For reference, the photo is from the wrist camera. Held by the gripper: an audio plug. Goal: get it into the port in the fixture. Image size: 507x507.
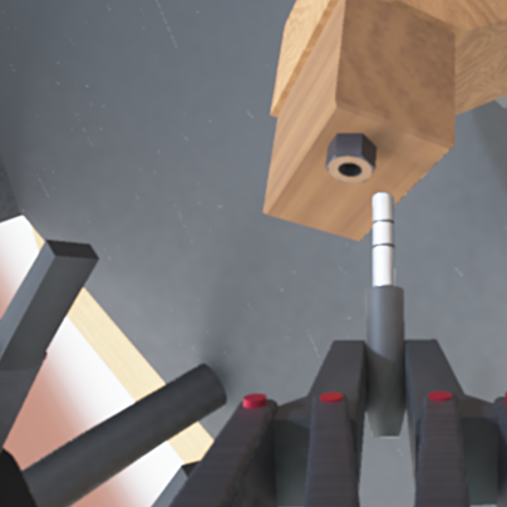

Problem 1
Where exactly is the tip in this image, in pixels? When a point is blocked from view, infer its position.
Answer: (383, 194)
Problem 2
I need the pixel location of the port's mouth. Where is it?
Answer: (350, 169)
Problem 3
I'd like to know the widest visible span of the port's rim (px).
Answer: 25
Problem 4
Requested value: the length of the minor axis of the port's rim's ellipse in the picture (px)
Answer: 15
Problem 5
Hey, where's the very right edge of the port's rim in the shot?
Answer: (362, 170)
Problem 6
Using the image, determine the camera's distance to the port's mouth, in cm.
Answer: 18.6 cm
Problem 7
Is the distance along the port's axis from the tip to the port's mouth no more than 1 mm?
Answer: yes
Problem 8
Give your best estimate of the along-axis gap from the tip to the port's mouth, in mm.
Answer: 0.6
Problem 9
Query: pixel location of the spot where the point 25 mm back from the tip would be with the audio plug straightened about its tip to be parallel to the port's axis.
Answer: (378, 267)
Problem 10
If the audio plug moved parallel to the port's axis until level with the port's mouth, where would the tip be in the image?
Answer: (383, 192)
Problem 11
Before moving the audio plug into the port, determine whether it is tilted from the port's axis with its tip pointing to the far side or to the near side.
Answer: near side
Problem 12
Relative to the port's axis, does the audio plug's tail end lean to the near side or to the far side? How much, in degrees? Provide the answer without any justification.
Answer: 11 degrees to the far side
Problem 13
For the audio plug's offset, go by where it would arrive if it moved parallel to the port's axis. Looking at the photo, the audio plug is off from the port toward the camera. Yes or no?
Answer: No
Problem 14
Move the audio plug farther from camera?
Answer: No
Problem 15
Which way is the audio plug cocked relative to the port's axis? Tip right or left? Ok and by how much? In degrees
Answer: 4 degrees left
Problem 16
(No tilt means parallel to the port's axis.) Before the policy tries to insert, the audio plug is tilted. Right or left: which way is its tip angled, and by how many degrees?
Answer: Left, 4 degrees
